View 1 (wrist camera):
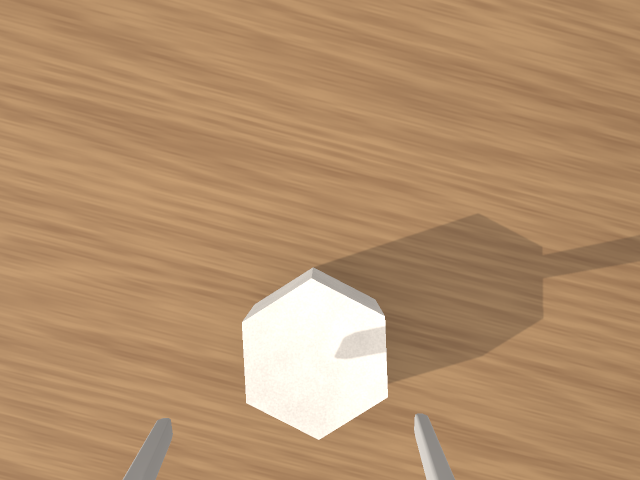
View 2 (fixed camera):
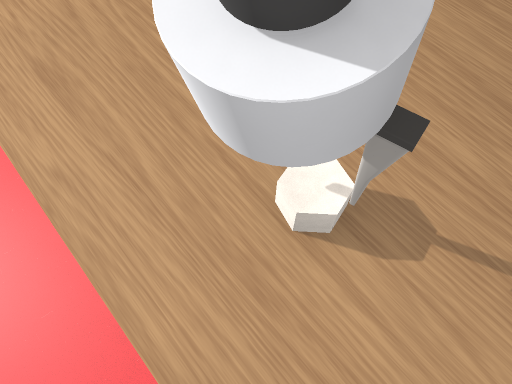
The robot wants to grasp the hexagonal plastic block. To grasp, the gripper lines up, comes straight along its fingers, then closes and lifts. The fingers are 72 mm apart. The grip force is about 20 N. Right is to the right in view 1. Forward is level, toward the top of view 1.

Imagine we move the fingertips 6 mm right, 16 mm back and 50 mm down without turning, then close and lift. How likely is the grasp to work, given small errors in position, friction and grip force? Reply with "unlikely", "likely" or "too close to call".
unlikely
